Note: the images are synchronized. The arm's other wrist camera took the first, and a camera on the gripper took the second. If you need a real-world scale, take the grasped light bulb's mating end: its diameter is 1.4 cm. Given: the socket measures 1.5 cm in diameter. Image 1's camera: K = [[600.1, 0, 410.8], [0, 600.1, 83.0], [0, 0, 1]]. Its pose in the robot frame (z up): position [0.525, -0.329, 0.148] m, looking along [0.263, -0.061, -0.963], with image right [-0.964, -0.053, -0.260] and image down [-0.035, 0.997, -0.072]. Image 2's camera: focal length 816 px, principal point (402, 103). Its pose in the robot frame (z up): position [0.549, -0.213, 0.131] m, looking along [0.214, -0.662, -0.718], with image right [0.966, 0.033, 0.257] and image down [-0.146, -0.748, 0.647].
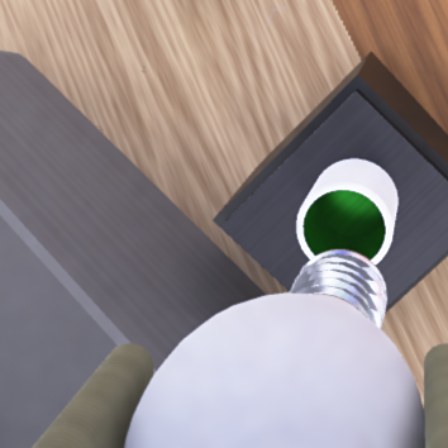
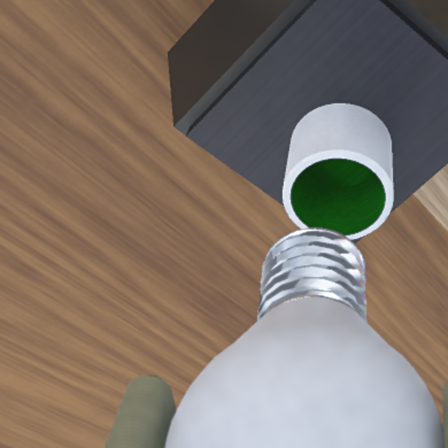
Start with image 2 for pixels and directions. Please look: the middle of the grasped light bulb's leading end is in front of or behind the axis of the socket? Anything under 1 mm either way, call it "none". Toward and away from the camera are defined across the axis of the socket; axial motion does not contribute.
in front
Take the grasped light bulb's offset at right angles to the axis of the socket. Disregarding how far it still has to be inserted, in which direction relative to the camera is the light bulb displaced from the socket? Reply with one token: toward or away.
toward
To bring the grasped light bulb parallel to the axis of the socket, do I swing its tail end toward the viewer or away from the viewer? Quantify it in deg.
0°
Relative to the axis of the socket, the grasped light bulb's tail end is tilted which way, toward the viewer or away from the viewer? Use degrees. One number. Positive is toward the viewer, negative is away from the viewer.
0
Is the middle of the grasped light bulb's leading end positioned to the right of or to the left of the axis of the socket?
left
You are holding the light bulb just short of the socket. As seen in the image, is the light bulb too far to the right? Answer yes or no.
No
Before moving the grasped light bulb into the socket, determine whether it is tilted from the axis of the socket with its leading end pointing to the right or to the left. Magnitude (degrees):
2° left
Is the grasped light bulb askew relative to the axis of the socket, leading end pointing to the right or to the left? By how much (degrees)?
2° left
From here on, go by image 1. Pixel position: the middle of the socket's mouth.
(344, 229)
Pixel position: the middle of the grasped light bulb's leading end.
(342, 290)
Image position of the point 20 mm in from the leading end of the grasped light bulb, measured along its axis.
(309, 375)
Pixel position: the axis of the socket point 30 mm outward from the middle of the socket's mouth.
(309, 321)
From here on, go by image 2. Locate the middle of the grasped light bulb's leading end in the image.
(314, 265)
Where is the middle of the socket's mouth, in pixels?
(338, 198)
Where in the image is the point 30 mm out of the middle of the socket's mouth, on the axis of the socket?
(329, 339)
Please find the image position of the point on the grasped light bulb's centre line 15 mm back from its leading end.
(311, 347)
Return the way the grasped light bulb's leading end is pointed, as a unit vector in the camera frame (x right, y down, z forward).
[-0.07, -0.48, 0.87]
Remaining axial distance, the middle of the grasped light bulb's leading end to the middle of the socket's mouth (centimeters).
1.82 cm
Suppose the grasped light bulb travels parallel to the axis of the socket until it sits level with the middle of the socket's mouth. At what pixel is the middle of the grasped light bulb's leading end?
(321, 188)
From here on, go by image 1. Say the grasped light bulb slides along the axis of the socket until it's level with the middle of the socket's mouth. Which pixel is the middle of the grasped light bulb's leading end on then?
(358, 240)
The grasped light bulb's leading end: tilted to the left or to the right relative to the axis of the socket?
right
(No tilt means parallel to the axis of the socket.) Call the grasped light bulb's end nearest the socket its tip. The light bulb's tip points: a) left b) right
b
